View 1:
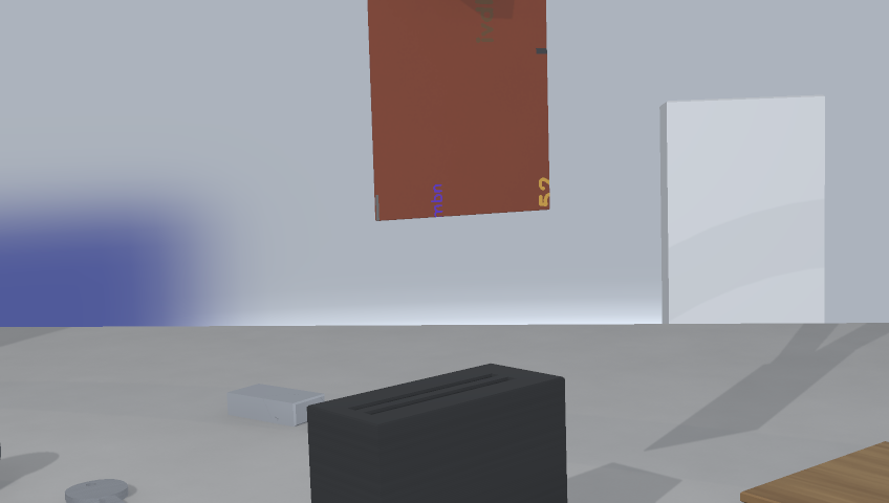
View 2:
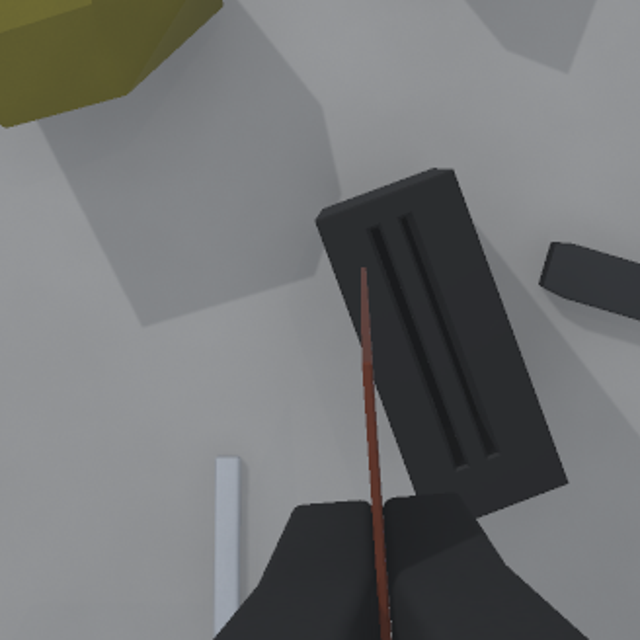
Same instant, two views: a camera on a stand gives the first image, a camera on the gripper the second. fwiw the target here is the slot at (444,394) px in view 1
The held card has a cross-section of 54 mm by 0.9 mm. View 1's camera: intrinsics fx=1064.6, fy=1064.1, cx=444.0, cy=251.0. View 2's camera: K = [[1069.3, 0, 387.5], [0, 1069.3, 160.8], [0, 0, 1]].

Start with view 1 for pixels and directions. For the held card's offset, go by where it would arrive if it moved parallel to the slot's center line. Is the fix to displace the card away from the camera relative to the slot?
Yes

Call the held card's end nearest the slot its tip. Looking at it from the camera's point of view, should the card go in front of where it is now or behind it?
behind

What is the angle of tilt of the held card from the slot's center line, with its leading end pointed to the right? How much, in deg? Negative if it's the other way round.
-0.2

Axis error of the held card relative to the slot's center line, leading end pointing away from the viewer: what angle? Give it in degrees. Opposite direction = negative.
0.2

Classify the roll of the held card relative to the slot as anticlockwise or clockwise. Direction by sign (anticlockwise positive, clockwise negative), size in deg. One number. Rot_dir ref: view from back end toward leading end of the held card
-16.2

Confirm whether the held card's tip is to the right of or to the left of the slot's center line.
Right

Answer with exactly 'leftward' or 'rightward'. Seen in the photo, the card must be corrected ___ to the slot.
leftward
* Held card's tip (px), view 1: [466, 215]
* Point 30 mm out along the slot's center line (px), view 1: [440, 292]
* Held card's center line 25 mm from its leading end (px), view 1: [463, 124]
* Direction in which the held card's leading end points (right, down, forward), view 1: [0.03, 0.99, 0.11]
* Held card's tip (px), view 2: [374, 426]
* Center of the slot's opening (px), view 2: [417, 347]
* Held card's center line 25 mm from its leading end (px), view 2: [376, 469]
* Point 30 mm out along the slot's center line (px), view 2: [427, 375]
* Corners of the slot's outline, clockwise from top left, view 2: [369, 231], [379, 227], [466, 464], [456, 467]
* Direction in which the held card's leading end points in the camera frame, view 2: [-0.03, 0.00, 1.00]
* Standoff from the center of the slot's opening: 53 mm
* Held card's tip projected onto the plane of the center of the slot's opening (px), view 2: [369, 367]
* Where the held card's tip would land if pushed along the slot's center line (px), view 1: [471, 400]
